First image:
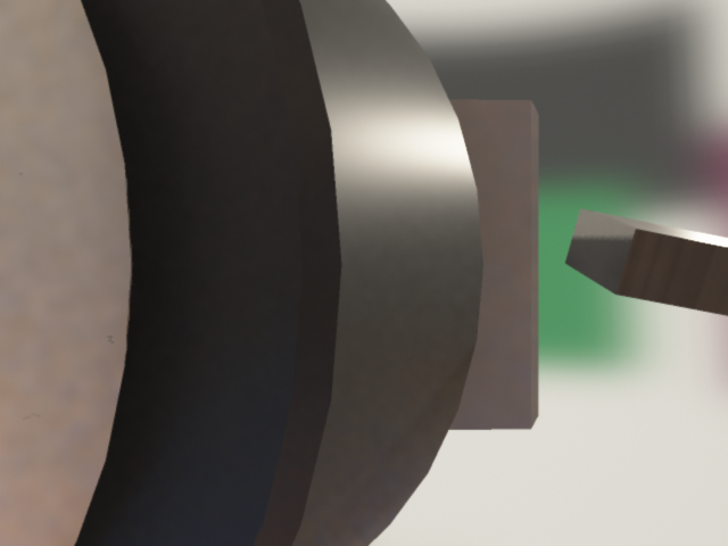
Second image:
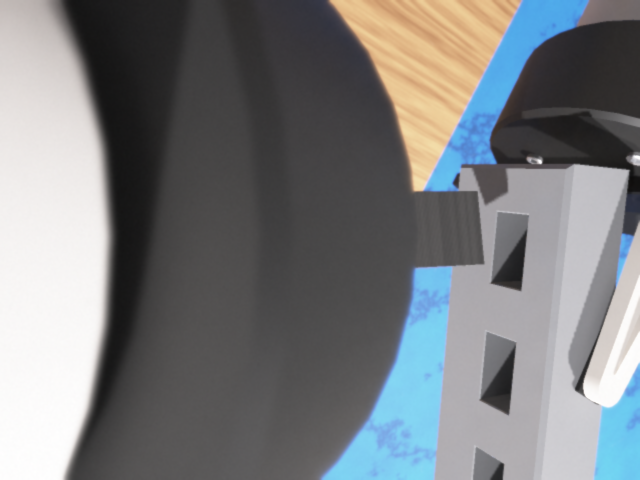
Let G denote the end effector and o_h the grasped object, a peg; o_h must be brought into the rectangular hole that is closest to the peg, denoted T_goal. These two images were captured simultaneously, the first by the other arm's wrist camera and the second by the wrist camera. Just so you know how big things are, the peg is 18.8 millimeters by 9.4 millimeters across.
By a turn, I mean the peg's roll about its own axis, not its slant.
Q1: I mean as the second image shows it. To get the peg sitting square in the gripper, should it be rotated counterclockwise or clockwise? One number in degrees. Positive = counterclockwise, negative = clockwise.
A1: -6.4
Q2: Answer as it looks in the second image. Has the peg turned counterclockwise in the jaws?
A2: Yes
